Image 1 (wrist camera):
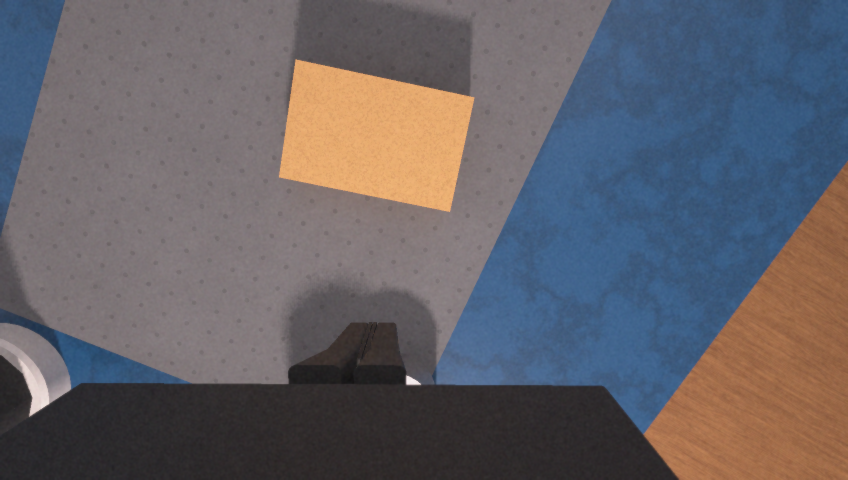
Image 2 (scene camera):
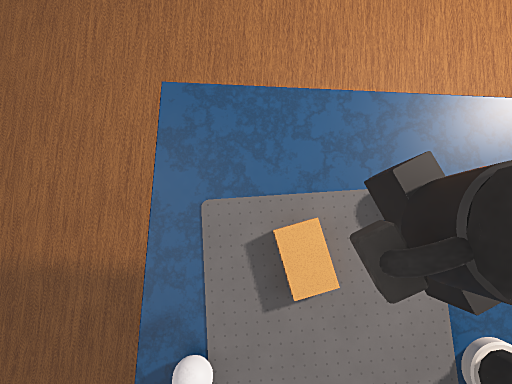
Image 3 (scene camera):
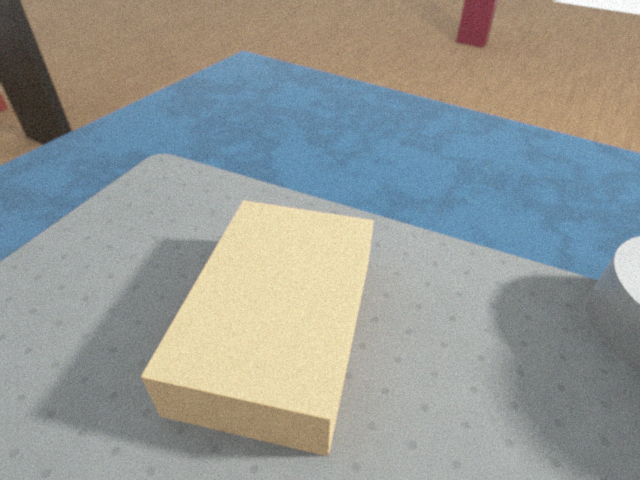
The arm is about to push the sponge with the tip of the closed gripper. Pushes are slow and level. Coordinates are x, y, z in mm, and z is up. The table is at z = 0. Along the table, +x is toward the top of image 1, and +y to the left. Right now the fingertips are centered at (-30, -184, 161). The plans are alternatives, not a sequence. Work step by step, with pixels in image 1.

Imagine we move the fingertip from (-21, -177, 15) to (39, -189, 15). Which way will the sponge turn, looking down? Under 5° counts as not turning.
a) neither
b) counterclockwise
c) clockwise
Center of mass: (377, 139)
Path: (387, 241) to (405, 150)
Looking along the push, its line passes 19 mm right of the center of mass.
Pushing on the right turns it counterclockwise.
Answer: b

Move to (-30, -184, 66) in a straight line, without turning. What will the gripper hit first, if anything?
Path of the gripper's tip: (373, 344) to (392, 274)
Height above the table: 161 mm to 66 mm
Nothing is in the way.
Answer: Nothing

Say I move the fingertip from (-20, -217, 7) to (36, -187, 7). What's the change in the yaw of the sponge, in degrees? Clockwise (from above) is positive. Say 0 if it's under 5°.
Center of mass: (377, 139)
Path: (446, 238) to (402, 154)
Looking along the push, its line passes 9 mm right of the center of mass.
Pushing on the right turns it counterclockwise.
Answer: -17

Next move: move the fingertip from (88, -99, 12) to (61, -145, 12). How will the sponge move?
Center of mass: (377, 139)
Path: (261, 71) to (335, 114)
The line of the push goes through the center of mass.
That leaves almost no lever to turn it.
Answer: It slides along with almost no turn.

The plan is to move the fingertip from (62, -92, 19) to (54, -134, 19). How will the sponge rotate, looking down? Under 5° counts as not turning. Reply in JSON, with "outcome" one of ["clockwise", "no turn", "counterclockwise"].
Center of mass: (377, 139)
Path: (249, 111) to (317, 125)
The line of the push goes through the center of mass.
That leaves almost no lever to turn it.
Answer: {"outcome": "no turn"}
